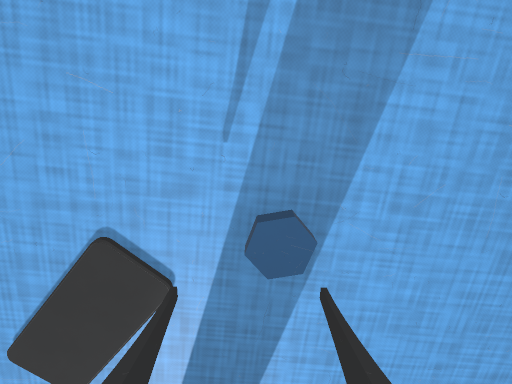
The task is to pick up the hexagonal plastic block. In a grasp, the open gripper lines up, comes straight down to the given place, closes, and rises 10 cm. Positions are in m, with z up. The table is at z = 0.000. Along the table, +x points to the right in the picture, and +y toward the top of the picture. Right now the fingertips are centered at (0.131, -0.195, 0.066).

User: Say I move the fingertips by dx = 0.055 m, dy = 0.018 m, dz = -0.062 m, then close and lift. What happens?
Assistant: A finger hits the hexagonal plastic block on the way in.

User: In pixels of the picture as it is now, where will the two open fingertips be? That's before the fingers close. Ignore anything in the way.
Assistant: (268, 220) and (371, 221)
